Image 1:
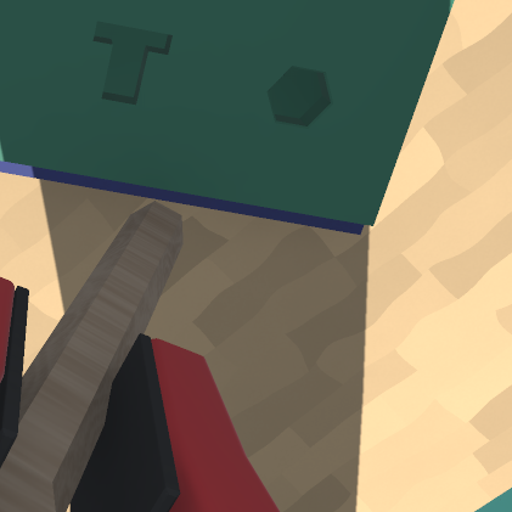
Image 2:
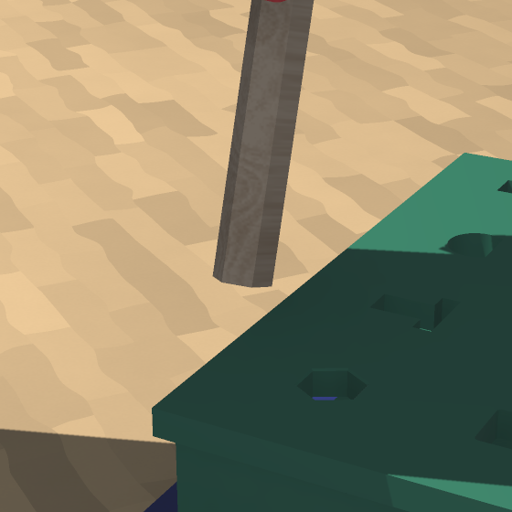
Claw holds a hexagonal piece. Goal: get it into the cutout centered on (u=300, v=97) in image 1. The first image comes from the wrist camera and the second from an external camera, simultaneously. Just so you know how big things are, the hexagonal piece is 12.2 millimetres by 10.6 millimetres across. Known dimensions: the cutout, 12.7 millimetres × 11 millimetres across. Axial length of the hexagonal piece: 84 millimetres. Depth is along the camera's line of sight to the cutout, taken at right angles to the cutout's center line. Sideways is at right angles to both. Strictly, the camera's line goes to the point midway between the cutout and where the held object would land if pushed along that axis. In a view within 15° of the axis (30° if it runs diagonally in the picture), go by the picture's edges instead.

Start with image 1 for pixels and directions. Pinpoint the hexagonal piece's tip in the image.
[156, 229]

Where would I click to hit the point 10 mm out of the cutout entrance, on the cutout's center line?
[315, 112]

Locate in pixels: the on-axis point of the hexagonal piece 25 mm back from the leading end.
[129, 278]

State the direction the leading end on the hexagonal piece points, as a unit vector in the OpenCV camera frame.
[0.30, -0.29, 0.91]

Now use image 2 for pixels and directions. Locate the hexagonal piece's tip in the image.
[242, 281]

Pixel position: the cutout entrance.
[332, 383]

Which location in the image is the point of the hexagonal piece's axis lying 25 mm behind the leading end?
[259, 157]

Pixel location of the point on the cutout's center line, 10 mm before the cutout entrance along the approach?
[332, 334]

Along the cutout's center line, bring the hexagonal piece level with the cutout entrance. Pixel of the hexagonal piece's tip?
[242, 300]

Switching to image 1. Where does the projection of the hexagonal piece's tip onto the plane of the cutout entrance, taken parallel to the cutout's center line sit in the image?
[154, 220]

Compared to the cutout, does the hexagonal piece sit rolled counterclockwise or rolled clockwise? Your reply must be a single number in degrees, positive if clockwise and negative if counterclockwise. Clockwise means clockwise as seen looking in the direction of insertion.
13.3

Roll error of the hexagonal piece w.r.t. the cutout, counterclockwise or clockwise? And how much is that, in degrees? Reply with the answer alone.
13.3 degrees clockwise

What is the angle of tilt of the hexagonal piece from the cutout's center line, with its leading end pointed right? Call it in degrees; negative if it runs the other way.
13.0

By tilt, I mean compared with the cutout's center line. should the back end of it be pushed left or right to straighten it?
right

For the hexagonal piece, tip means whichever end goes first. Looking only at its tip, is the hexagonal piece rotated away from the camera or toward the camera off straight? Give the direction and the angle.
Away from the camera, 12.0°

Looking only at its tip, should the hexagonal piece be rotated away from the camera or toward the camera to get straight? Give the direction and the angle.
Toward the camera, 12.0°

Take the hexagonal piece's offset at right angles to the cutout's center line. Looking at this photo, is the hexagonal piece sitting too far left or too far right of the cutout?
It's sitting too far left.

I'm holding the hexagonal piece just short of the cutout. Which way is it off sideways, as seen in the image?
Left.

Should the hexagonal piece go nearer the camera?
Yes

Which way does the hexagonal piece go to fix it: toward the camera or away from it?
Toward the camera, 8 mm.
